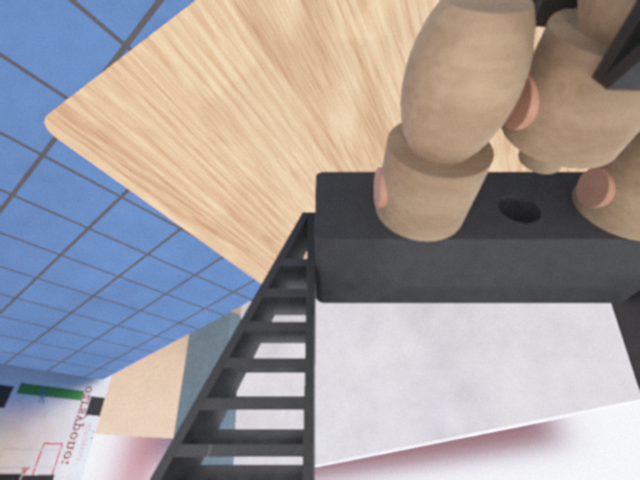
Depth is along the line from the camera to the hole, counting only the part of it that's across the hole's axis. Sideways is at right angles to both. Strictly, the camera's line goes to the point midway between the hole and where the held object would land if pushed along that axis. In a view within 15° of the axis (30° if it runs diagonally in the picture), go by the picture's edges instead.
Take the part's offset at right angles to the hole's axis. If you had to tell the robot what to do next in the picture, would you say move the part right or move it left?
I'd say move it right.
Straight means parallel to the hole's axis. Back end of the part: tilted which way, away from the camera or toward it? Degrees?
Toward the camera, 3.4°
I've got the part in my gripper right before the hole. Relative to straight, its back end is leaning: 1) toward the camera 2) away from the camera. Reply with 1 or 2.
1
